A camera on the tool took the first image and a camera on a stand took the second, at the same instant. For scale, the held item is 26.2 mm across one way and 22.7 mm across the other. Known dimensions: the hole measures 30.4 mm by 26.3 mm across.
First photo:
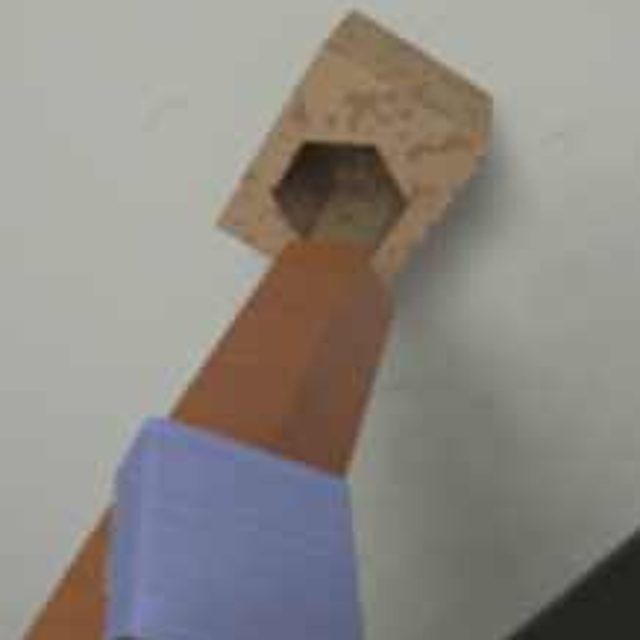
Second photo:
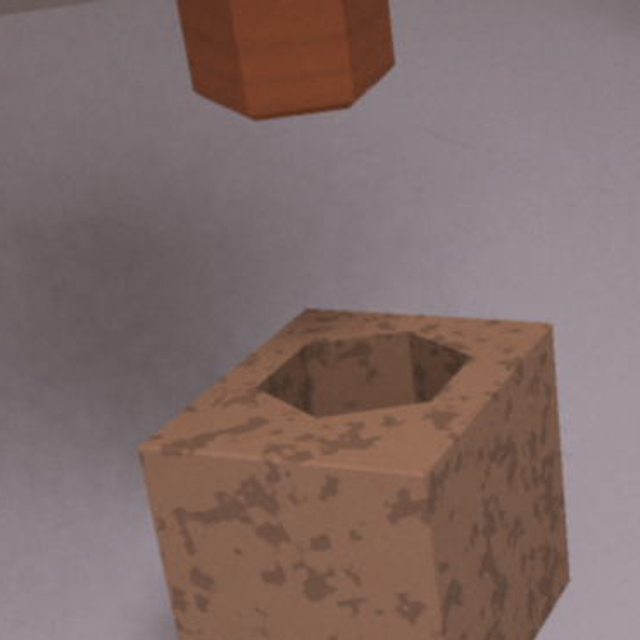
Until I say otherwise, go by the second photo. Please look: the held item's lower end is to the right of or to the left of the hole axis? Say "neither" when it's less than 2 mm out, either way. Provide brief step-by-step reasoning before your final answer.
Tip at x=296, y=86, hole at x=364, y=372
Gap along the axis ≈ 39.2 mm
Pushed straight in, it lands at x=335, y=365
Its miss has a component of 27.9 px to the left
Scale that way ≈ 7.15 px/mm
Offset = 27.9 / 7.15 = 3.9 mm
Answer: Left
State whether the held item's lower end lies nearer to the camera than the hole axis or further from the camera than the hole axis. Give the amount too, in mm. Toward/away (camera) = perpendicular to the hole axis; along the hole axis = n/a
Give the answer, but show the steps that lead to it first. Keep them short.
The second photo: tip at x=296, y=86, hole at x=364, y=372
The first photo: tip at x=324, y=299, hole at x=339, y=199
Let g be the gap along the axis, d the offset away from the second photo's camera, and s the offset to the right in the second photo
s ≈ -3.9 mm
In the second photo it looks 37.5 mm out along the axis: 0.92 g + 0.39 d = 37.5
In the first photo it looks 17.9 mm out along the axis: 0.41 g + 0.86 d + 0.3 s = 17.9
Solving: g = 39.3 mm, d = 3.4 mm
Answer: 3.4 mm further
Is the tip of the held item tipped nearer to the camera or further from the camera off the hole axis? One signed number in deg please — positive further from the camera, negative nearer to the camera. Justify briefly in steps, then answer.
If it were straight, the held item would be seen about 78° from end-on
It's seen about 70° from end-on
Its rear end leans 78 - 70 = 8° nearer to the camera, so its tip points further from the camera
Answer: 8
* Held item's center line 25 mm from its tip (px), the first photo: x=297, y=354
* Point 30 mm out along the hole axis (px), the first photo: x=313, y=258
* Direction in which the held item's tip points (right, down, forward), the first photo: [0.25, -0.57, 0.78]
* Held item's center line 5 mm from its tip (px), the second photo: x=290, y=48
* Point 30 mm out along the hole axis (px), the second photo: x=336, y=160
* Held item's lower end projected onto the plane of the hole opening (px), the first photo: x=356, y=216
